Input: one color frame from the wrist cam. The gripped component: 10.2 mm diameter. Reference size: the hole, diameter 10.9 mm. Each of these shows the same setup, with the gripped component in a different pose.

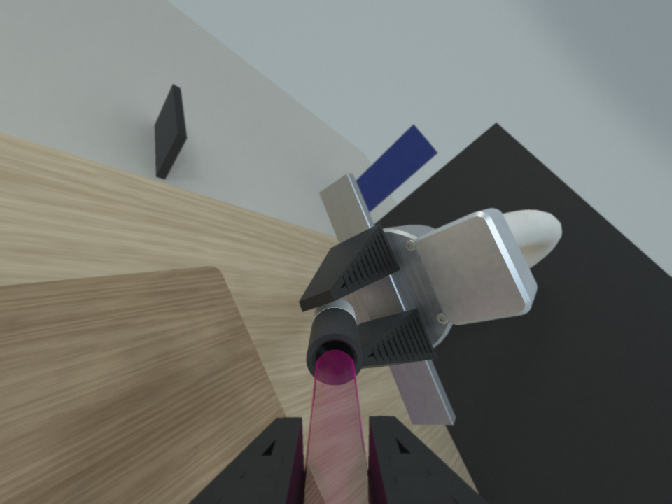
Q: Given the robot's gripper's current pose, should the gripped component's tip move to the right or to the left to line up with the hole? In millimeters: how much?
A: 0.1 mm left

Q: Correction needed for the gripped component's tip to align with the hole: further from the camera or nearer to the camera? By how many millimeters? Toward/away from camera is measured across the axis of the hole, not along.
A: 0.2 mm further
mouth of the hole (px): (334, 360)
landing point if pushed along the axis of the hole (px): (335, 359)
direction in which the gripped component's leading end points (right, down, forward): [-0.01, -0.18, 0.98]

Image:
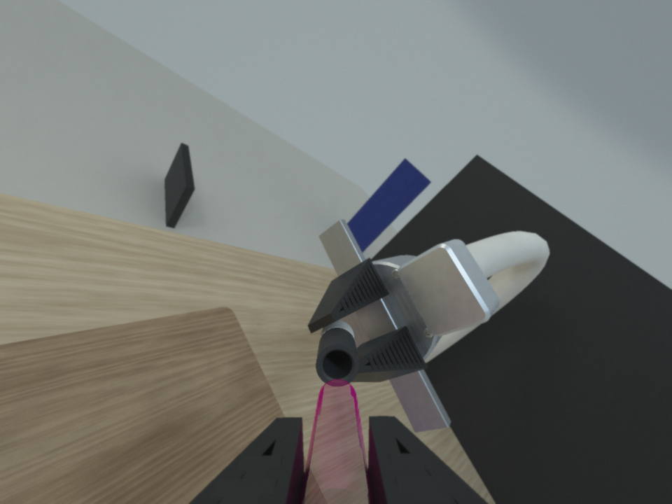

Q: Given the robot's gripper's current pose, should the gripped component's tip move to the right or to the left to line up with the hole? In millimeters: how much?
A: 0.1 mm right

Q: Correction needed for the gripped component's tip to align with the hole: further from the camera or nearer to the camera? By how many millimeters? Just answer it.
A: 4.4 mm further
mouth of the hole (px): (337, 365)
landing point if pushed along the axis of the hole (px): (337, 354)
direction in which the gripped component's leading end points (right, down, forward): [0.01, 0.11, 0.99]

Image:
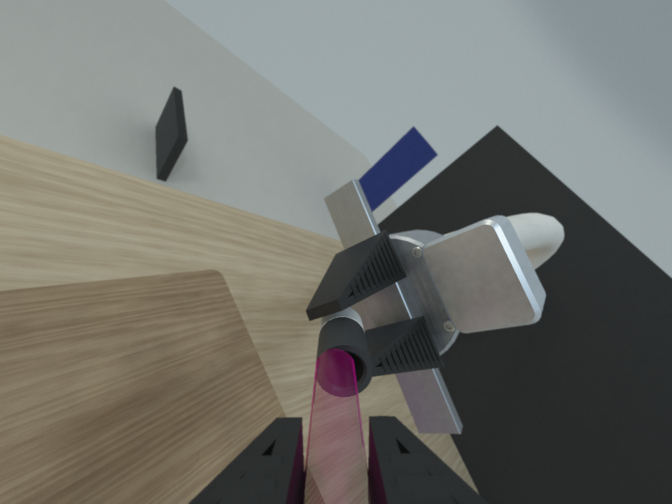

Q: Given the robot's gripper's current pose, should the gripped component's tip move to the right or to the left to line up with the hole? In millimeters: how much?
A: 2.3 mm right

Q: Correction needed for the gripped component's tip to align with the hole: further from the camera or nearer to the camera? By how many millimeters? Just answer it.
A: 3.1 mm further
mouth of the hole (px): (344, 371)
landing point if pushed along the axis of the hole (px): (335, 361)
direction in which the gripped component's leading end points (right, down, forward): [-0.01, -0.20, 0.98]

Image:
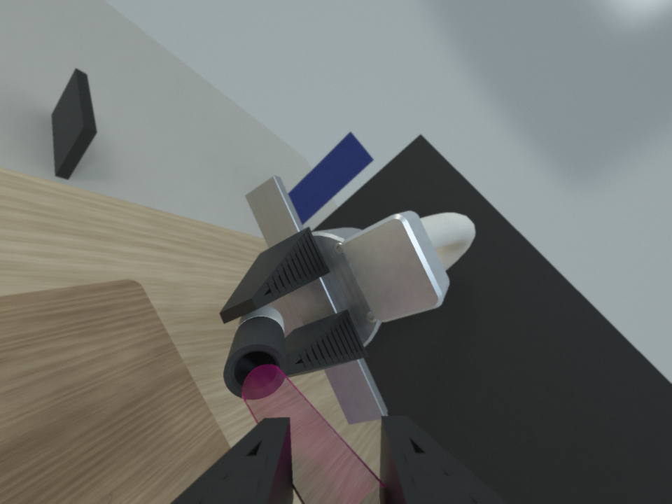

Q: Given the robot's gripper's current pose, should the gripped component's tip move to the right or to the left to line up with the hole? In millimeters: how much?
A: 1.7 mm left
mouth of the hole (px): (255, 372)
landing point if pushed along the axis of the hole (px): (262, 371)
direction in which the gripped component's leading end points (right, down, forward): [-0.60, -0.12, 0.79]

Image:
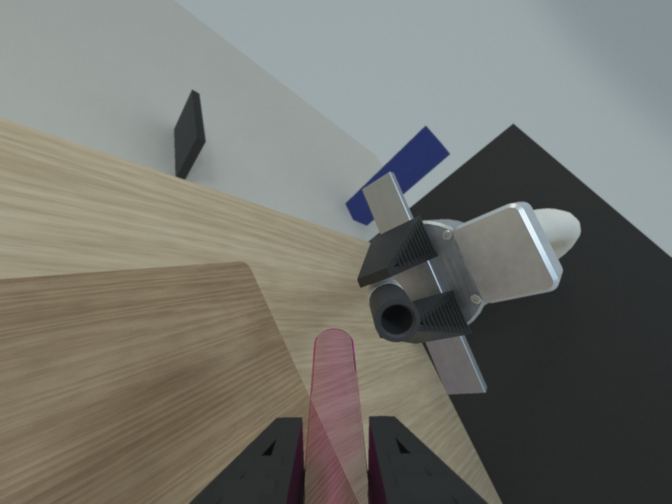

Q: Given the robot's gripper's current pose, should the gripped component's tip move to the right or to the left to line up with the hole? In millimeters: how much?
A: 19.6 mm right

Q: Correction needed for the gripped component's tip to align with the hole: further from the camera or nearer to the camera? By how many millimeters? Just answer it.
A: 8.3 mm further
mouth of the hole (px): (397, 321)
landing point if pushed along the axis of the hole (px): (336, 309)
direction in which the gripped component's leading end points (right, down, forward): [-0.02, -0.41, 0.91]

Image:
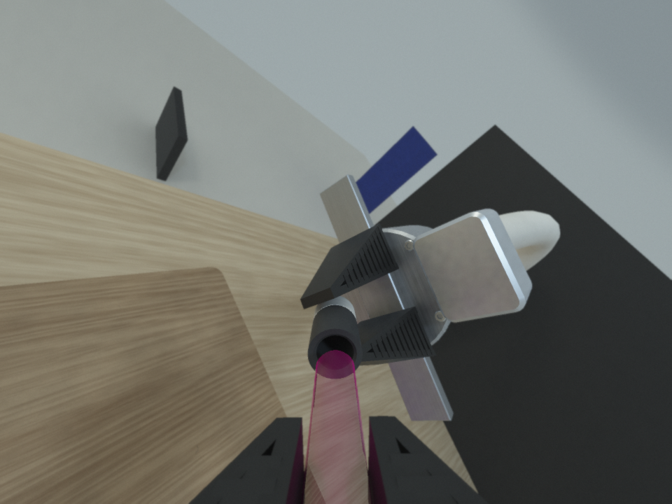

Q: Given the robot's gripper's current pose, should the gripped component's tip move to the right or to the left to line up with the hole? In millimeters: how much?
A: 0.0 mm

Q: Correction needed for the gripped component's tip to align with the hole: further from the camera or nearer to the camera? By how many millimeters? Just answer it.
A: 0.0 mm
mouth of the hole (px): (335, 354)
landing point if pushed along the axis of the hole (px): (335, 354)
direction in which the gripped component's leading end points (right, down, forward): [-0.01, -0.18, 0.98]

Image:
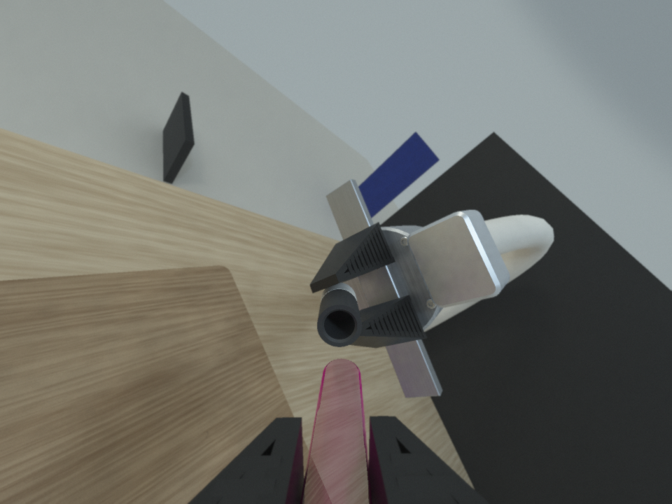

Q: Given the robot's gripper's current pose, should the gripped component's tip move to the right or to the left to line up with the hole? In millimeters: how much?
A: 0.2 mm left

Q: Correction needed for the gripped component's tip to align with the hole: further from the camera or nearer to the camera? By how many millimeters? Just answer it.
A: 3.1 mm nearer
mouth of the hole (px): (339, 326)
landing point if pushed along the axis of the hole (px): (340, 334)
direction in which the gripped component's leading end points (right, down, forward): [0.04, -0.10, 0.99]

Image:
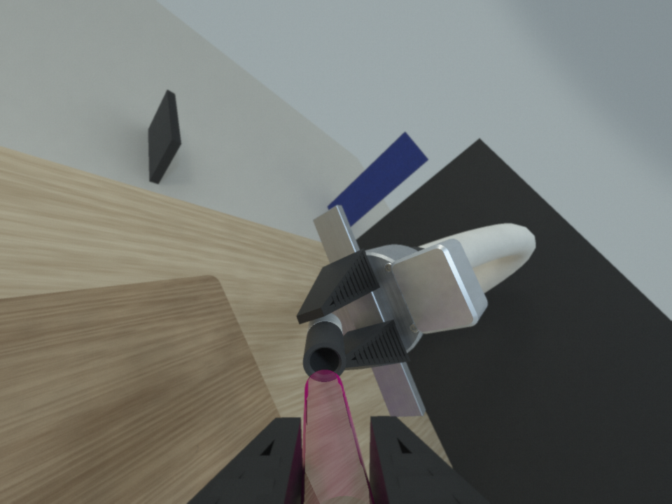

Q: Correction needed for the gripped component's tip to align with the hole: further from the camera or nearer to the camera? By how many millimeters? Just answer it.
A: 8.8 mm further
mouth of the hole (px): (324, 362)
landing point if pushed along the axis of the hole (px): (324, 340)
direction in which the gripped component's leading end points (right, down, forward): [-0.10, 0.02, 0.99]
